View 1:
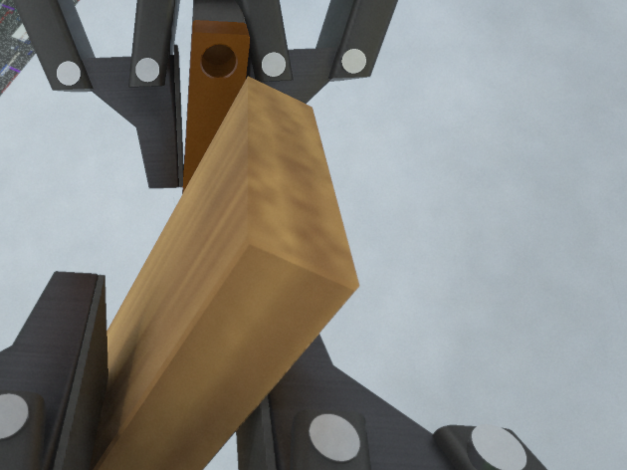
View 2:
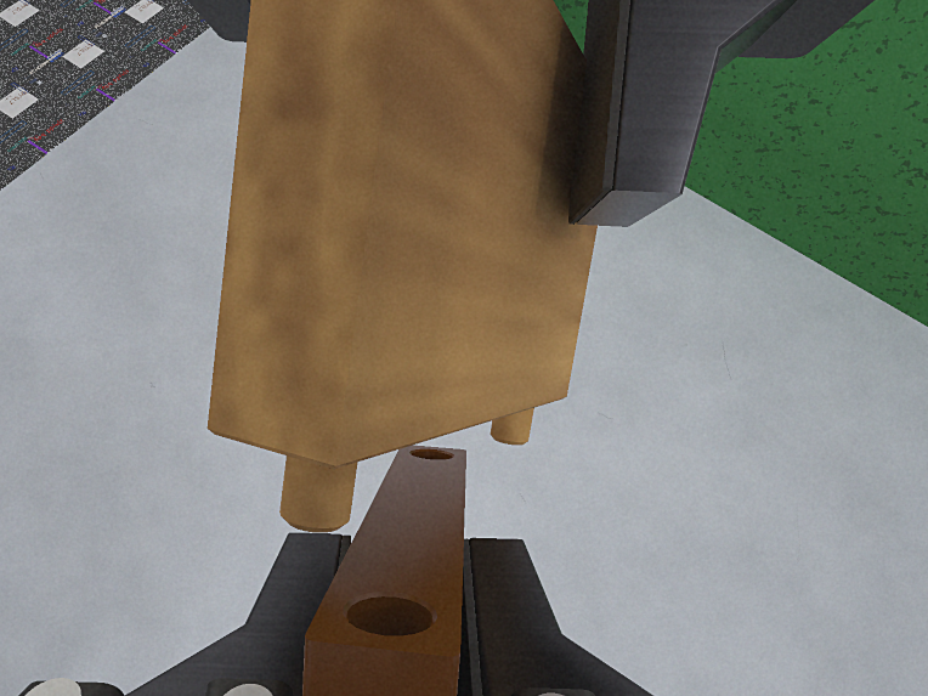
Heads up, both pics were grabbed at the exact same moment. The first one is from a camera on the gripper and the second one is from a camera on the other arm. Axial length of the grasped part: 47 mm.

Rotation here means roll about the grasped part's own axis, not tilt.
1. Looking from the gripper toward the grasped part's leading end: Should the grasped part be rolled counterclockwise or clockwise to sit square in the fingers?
Counterclockwise
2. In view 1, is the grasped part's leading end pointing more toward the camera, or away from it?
Away
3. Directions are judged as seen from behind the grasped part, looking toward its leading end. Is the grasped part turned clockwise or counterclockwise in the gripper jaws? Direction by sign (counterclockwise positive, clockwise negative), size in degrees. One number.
-22
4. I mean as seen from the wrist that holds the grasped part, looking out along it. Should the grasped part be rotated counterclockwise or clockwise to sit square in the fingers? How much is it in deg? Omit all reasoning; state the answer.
22° counterclockwise
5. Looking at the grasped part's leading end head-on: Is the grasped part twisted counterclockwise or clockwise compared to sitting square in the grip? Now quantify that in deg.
22° counterclockwise
